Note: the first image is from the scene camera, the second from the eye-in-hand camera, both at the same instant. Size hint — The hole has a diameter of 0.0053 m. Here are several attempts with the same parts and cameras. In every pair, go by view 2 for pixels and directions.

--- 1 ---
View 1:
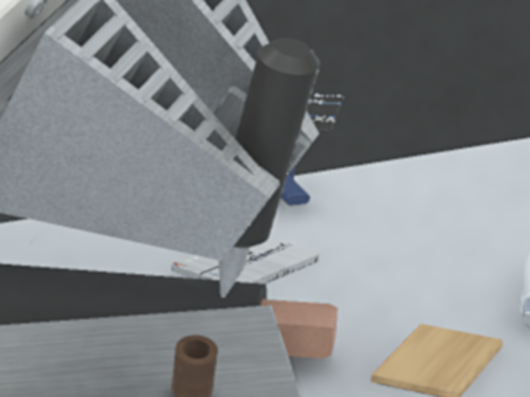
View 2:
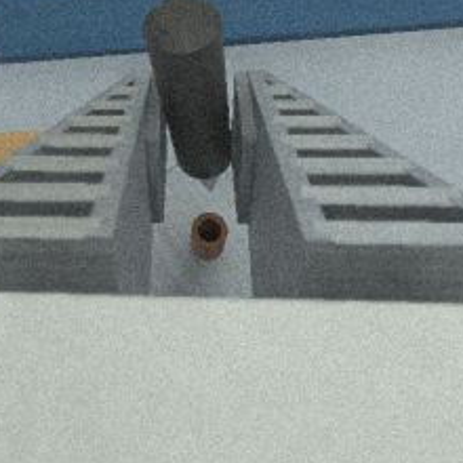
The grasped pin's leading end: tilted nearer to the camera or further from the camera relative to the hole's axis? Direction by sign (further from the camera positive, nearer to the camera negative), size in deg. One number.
-3

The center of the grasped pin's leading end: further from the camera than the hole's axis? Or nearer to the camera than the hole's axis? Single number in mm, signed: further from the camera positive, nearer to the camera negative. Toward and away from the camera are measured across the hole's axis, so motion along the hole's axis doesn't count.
3.6

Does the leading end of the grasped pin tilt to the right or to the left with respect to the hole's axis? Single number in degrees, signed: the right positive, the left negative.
8

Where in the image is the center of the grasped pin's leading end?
(210, 190)

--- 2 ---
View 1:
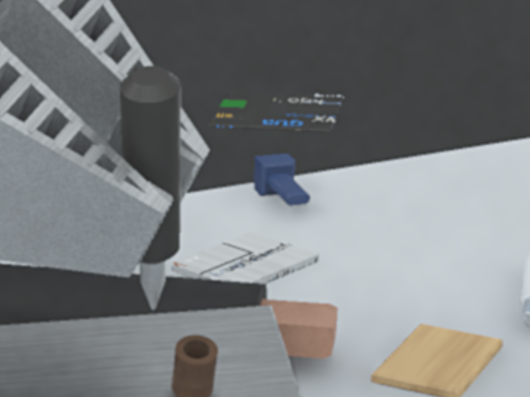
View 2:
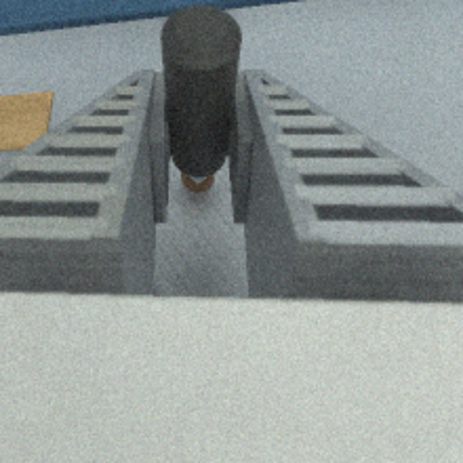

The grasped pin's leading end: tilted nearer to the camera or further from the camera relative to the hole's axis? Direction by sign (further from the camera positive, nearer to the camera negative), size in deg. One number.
5

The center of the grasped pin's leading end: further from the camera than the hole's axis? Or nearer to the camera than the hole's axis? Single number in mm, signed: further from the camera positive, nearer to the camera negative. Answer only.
-9.7

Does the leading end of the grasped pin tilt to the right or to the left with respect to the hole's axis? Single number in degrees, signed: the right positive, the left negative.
0

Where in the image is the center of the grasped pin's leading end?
(198, 182)

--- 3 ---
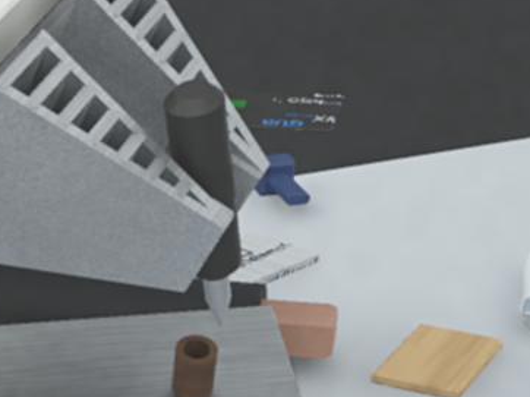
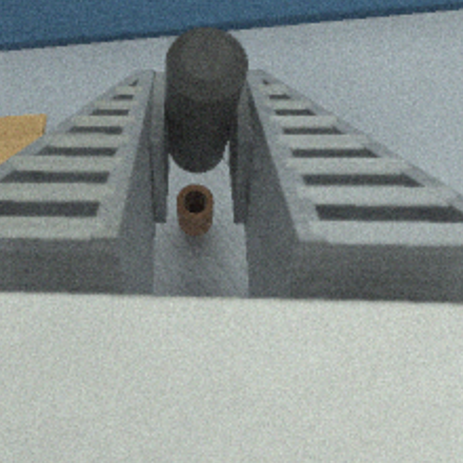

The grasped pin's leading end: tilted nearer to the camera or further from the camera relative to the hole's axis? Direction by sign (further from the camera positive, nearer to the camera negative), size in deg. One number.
11

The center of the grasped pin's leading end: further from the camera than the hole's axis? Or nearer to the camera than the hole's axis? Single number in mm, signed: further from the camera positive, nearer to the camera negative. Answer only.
4.3

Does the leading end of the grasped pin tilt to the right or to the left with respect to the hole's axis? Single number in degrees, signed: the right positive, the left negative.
-2

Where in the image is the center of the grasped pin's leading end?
(194, 167)

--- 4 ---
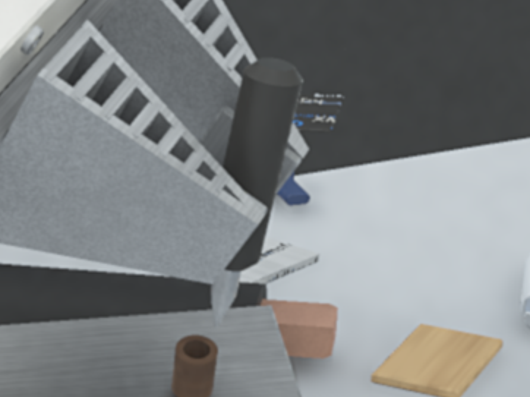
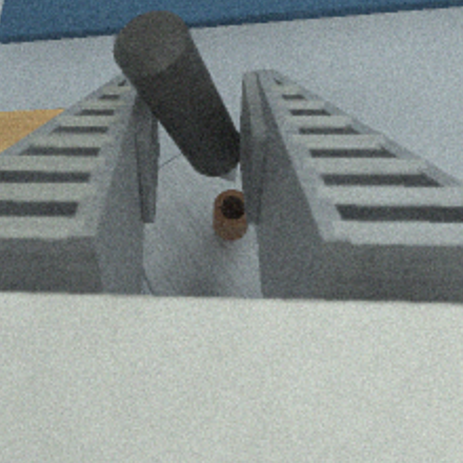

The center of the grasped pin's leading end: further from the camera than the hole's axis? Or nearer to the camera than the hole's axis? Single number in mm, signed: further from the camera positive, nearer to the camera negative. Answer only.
3.1

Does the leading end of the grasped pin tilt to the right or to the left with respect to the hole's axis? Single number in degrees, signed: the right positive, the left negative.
16

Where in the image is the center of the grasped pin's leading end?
(233, 180)
